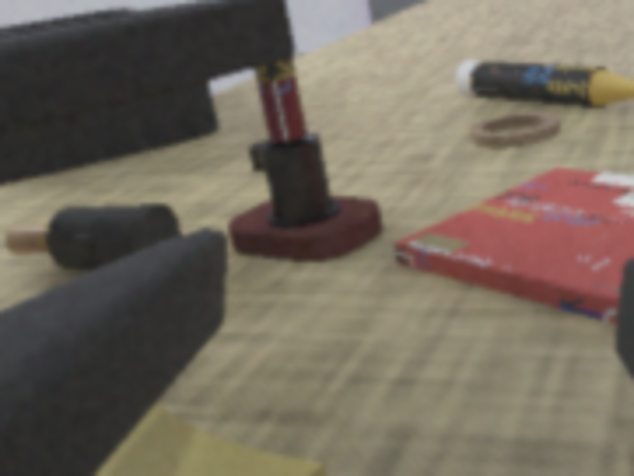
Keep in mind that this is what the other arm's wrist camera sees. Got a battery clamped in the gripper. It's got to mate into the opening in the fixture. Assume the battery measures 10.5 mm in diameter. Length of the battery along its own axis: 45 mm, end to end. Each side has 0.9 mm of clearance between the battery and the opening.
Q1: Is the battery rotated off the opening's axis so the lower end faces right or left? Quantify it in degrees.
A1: 0.0°
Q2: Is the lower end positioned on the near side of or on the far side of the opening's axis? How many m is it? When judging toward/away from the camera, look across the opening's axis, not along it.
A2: Hard to tell from this view: probably between 0.0110 m to the near side and 0.0070 m to the far side. I'd look again from closer, or from another side.
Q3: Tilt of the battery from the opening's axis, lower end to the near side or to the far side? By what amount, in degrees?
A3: 0.0°
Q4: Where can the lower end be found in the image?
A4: [288, 136]
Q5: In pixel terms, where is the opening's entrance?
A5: [289, 141]
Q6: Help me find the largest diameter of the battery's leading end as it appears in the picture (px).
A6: 38
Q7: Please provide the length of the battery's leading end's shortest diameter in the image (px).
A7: 8
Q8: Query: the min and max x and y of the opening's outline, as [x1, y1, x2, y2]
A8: [266, 135, 312, 148]
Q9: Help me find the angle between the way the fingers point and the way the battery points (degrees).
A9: 90.0
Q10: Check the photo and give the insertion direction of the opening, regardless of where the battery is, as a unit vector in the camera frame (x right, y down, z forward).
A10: [0.14, 0.93, 0.33]
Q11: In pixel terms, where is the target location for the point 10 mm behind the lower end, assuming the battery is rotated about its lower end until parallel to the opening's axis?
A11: [281, 99]
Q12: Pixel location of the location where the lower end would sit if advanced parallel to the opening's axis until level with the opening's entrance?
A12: [289, 141]
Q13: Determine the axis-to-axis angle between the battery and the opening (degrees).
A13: 0.0
